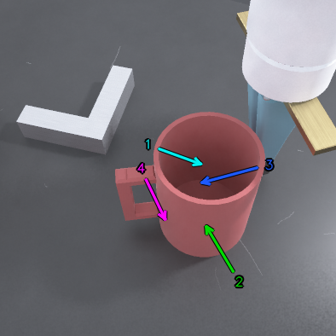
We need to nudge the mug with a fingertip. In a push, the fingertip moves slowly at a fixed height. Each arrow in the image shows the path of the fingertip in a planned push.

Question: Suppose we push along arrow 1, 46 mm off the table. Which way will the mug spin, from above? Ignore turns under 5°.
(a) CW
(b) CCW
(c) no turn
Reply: a
